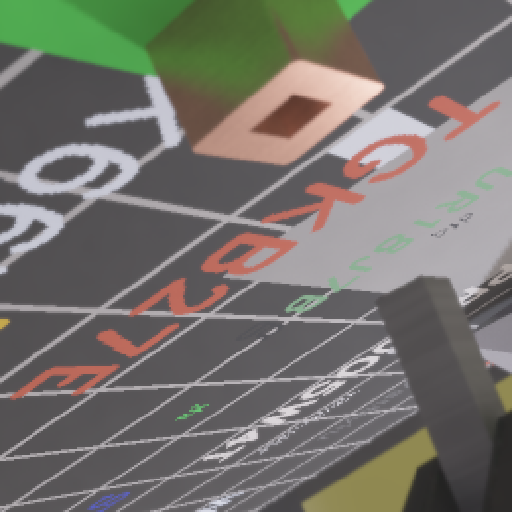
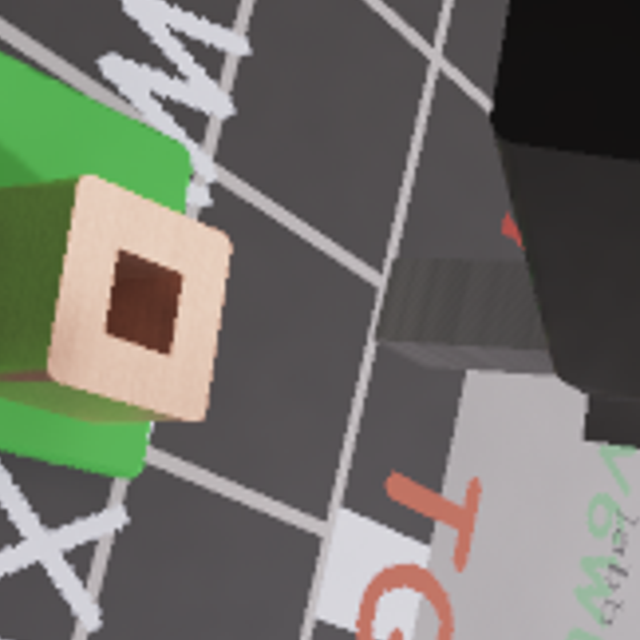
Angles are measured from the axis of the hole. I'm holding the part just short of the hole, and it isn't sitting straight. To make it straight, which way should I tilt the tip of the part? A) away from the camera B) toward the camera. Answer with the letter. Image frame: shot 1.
A

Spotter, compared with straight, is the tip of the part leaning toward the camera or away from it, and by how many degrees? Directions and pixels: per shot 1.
Toward the camera, 2°

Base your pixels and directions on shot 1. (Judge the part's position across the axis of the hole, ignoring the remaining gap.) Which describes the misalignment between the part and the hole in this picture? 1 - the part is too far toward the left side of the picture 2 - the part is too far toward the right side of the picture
2

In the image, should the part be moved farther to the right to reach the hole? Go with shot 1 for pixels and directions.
No

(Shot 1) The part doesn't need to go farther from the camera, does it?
No, it doesn't.

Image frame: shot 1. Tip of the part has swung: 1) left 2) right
2
